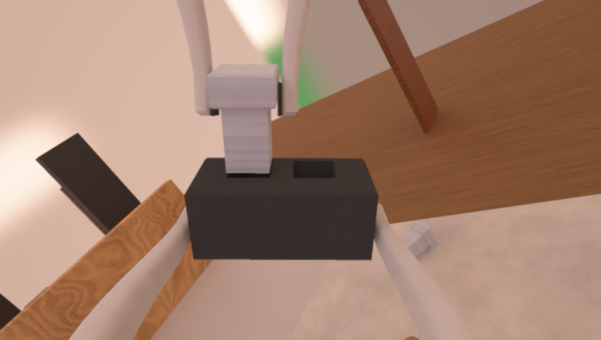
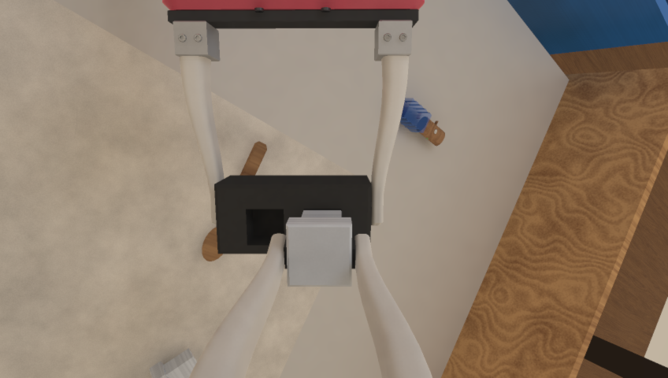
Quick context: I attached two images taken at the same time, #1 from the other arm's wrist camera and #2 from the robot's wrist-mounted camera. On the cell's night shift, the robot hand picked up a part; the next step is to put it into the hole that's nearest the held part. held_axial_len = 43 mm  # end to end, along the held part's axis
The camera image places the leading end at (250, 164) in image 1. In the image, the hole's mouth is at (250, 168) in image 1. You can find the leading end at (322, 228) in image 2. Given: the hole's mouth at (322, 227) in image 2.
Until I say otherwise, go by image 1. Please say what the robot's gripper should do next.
It's lined up and straight, so guide it straight in.
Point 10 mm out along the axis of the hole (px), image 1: (249, 148)
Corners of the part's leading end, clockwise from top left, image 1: (233, 156), (272, 156), (269, 173), (226, 172)
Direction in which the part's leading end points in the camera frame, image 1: [-0.01, 0.91, 0.42]
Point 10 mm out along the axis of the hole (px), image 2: (322, 232)
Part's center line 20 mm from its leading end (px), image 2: (321, 239)
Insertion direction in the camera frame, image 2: [0.01, -0.18, 0.98]
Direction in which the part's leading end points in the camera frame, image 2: [0.01, -0.18, 0.98]
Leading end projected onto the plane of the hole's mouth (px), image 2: (322, 227)
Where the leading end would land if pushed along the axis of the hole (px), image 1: (250, 168)
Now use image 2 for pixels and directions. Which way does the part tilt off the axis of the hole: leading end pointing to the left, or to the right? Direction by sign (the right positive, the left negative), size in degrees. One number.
0
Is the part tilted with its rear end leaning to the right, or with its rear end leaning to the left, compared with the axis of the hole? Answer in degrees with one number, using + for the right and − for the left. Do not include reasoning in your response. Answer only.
0
